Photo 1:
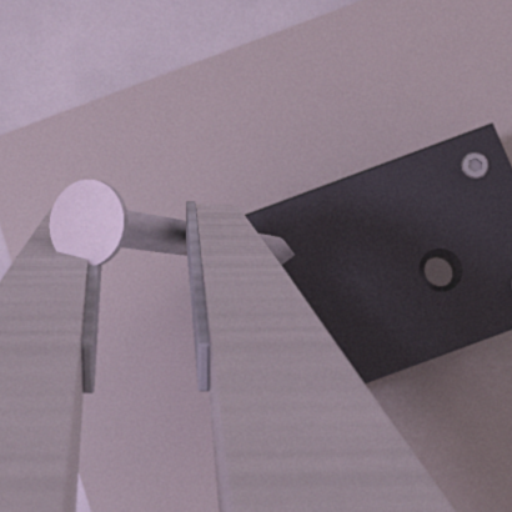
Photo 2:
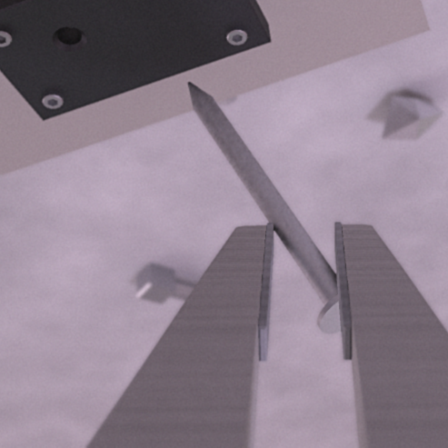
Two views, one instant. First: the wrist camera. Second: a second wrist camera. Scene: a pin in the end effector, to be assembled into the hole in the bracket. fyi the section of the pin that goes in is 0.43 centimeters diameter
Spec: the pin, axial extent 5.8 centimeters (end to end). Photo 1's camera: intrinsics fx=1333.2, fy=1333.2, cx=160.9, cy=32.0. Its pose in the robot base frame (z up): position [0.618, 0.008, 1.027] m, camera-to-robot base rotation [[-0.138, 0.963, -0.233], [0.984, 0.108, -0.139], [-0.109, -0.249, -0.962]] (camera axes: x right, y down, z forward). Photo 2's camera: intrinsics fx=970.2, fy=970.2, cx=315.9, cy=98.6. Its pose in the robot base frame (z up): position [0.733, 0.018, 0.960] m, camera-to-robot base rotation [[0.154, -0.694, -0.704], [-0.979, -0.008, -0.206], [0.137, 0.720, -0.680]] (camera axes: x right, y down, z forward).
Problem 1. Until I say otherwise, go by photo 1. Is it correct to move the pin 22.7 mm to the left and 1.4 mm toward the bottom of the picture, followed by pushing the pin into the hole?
Not yet. That move goes the wrong way. Tilt the pin's back end 22° to the right, pivoting on its tip. Move the pin 22.7 mm to the right and 1.4 mm toward the bottom of the picture. Then push it straight in.

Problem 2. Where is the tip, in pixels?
[292, 254]

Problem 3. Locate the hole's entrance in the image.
[440, 269]

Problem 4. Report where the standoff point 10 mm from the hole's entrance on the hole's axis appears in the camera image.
[446, 264]

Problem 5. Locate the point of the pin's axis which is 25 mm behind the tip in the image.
[218, 243]

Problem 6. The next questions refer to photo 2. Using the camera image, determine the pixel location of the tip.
[189, 82]

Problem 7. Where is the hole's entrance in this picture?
[69, 39]

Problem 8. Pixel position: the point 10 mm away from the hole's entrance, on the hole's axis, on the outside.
[67, 75]

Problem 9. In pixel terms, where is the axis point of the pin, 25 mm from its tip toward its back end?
[248, 170]

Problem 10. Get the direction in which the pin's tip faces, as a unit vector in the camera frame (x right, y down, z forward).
[-0.50, -0.62, 0.60]

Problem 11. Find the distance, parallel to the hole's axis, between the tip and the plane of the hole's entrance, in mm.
13.4 mm

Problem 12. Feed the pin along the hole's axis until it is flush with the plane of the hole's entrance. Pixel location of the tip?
[185, 35]

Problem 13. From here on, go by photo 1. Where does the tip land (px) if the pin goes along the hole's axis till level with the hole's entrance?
[293, 262]

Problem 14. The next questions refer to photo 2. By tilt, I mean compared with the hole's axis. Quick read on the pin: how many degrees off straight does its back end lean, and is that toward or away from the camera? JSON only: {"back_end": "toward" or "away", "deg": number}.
{"back_end": "toward", "deg": 4}

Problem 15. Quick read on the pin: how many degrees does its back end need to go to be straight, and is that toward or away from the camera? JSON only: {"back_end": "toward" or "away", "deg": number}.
{"back_end": "away", "deg": 4}
